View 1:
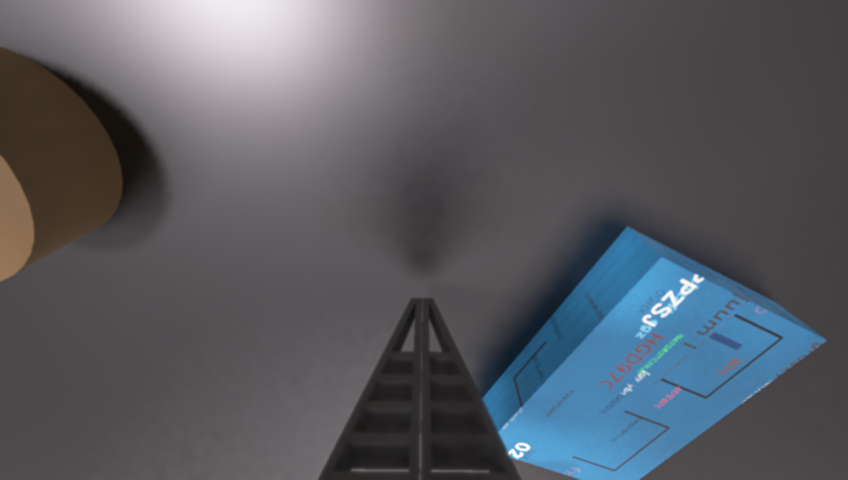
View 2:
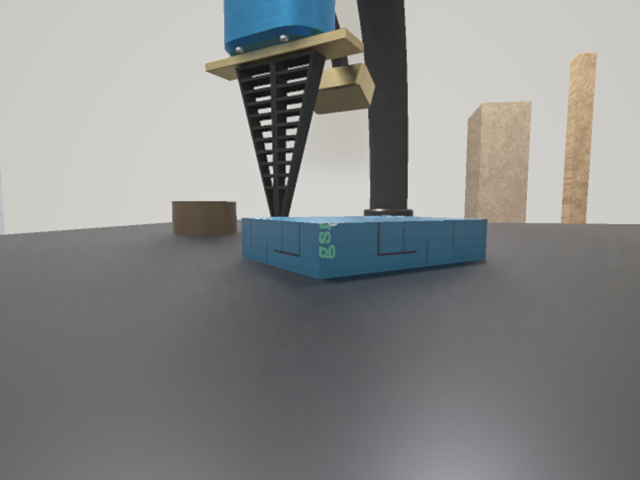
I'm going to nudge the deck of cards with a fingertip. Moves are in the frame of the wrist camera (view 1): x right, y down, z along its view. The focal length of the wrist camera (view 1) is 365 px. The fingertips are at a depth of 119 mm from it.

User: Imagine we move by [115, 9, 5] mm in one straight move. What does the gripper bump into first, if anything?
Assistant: The deck of cards
